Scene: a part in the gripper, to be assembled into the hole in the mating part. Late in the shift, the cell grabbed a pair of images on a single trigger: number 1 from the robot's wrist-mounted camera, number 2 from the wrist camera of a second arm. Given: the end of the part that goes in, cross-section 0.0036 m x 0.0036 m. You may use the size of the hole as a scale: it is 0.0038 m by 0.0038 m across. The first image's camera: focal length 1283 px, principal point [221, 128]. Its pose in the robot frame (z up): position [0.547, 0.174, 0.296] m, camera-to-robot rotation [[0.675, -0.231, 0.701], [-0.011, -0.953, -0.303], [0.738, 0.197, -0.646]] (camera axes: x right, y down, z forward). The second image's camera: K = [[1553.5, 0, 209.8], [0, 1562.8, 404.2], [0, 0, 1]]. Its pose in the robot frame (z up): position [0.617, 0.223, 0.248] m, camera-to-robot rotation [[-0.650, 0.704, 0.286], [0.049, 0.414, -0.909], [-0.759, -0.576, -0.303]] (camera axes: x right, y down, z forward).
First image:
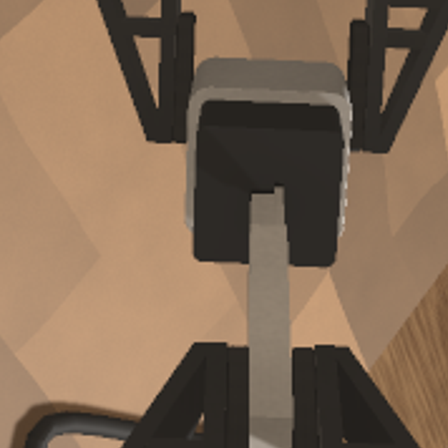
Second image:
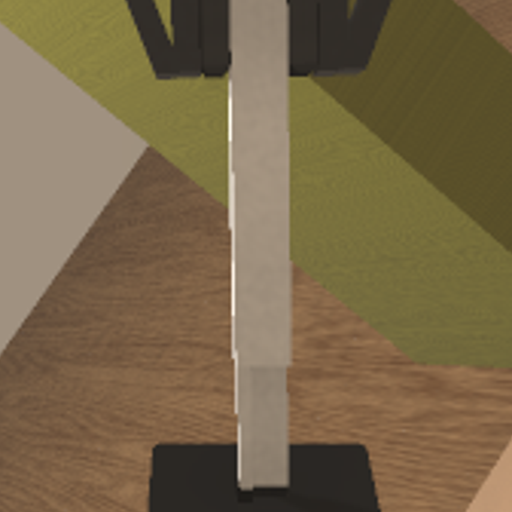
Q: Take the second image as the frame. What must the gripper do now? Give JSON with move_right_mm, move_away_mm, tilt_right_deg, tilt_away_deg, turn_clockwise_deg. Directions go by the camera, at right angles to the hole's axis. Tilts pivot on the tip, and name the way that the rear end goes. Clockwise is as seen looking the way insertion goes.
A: {"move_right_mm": 0.0, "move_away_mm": 0.0, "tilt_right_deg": 2, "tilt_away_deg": -15, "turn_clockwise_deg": 1}
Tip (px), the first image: [266, 199]
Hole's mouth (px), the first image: [267, 198]
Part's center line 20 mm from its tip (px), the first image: [268, 317]
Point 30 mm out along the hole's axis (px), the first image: [267, 316]
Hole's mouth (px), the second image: [262, 490]
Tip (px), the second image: [263, 483]
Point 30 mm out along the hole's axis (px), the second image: [268, 85]
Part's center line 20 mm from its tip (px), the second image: [259, 210]
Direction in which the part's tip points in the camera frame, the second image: [0.02, 0.99, 0.15]
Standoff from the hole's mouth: 0.6 mm
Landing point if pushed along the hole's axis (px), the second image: [263, 490]
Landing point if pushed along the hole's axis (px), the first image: [266, 197]
